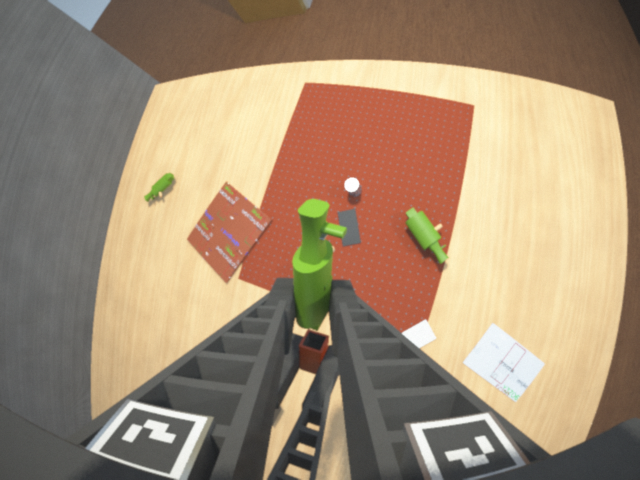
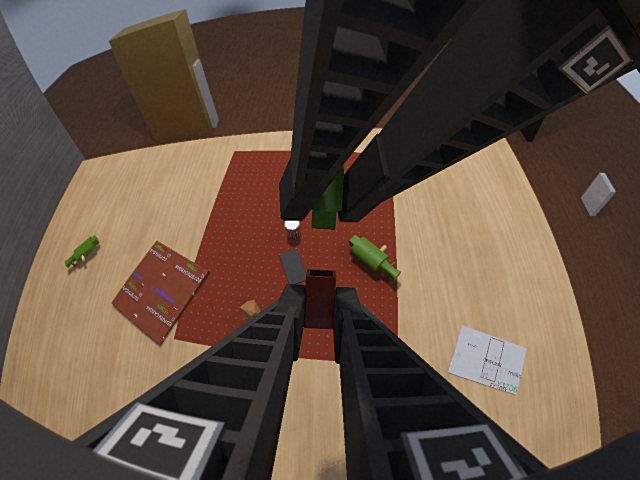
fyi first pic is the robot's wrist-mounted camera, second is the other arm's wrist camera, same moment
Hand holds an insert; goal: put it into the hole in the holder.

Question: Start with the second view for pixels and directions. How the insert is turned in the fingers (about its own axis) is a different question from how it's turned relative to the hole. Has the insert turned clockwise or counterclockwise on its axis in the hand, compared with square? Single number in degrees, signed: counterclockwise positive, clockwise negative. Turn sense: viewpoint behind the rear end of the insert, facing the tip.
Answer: -23

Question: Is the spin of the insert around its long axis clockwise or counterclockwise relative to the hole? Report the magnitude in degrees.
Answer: clockwise, 4 degrees

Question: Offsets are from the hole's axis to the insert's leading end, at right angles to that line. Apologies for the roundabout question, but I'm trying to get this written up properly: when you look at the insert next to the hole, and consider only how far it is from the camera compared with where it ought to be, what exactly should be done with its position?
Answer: Move it farther from the camera

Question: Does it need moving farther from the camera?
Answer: Yes.
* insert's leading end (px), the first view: (312,321)
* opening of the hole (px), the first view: (314,340)
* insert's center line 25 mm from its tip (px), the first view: (312,287)
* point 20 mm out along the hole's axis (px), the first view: (315,318)
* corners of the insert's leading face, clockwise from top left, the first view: (308,311), (325,317), (317,331), (300,324)
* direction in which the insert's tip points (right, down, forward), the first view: [-0.02, 0.80, 0.61]
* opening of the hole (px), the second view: (321,273)
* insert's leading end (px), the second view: (323,227)
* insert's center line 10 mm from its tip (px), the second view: (325,204)
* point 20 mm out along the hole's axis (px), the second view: (323,230)
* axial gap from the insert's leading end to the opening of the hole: 21.8 mm
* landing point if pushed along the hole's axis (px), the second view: (321,275)
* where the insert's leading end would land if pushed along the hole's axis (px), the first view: (311,346)

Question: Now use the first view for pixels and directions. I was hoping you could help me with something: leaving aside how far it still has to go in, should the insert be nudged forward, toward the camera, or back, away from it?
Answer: back

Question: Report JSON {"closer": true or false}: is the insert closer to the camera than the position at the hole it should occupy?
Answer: {"closer": true}

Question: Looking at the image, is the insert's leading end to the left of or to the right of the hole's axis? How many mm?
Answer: left, 1.3 mm
